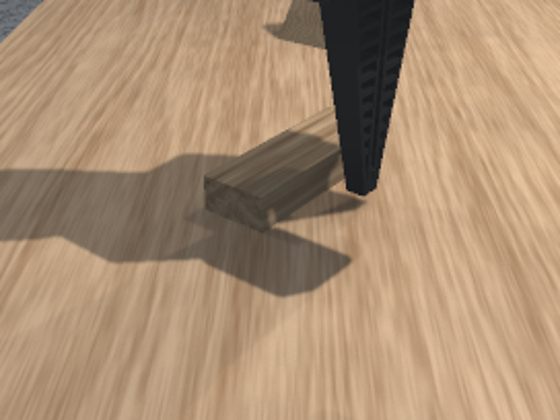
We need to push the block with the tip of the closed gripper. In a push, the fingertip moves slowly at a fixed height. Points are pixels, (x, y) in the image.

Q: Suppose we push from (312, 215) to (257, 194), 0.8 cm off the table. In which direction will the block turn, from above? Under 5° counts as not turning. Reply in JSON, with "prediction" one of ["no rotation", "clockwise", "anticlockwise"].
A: {"prediction": "clockwise"}

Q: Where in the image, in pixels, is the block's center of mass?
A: (298, 163)
